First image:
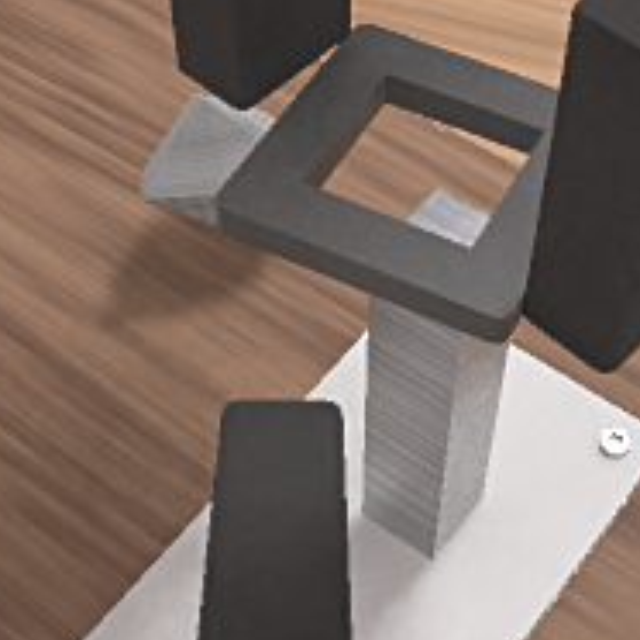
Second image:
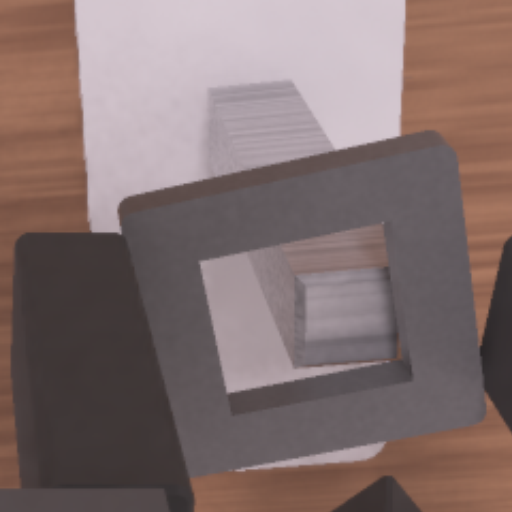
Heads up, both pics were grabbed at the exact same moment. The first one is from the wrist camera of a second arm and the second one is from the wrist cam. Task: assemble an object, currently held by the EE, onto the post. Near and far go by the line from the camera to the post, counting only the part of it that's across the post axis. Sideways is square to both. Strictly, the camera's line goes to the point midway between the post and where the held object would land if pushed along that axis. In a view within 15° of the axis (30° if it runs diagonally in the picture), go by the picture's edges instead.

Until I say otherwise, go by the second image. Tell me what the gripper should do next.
Swing the object's rear end 2.1° away from the camera, pivoting on its leading end. Twist it 8.7° clockwise, as seen from its rear end. Shift the object 3.7 mm right and 5.3 mm away from the camera. Then slide it straight on.
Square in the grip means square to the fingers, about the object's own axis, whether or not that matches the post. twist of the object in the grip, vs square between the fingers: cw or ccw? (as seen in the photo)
ccw
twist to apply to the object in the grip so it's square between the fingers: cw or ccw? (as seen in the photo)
cw
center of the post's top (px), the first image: (449, 238)
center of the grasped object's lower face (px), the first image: (424, 184)
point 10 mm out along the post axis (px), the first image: (456, 167)
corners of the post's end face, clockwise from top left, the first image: (437, 188), (514, 231), (462, 291), (383, 245)
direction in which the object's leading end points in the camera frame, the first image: [0.02, 0.60, 0.80]
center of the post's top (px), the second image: (352, 322)
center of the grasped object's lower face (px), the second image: (299, 301)
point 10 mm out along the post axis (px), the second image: (380, 378)
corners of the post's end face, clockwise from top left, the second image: (306, 287), (401, 278), (397, 357), (305, 365)
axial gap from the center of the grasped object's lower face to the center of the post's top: 0.9 mm
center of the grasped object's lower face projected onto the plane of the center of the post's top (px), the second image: (297, 297)
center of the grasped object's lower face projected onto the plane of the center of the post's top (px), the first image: (424, 191)
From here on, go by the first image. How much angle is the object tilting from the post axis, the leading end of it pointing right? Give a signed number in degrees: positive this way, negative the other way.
0.6
